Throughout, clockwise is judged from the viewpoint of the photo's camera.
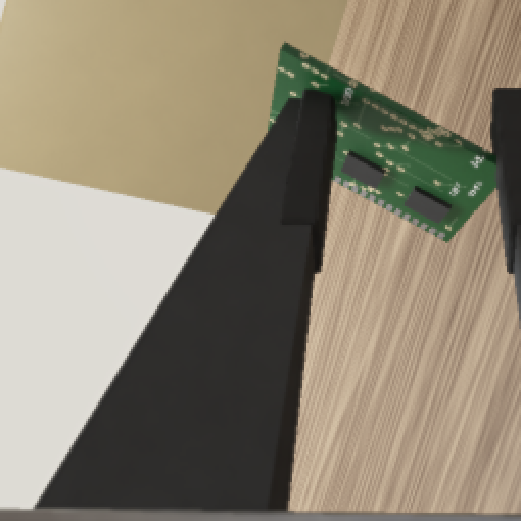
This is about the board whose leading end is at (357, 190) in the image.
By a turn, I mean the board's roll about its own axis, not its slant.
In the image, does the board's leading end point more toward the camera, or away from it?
away
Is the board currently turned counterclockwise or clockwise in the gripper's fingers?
clockwise
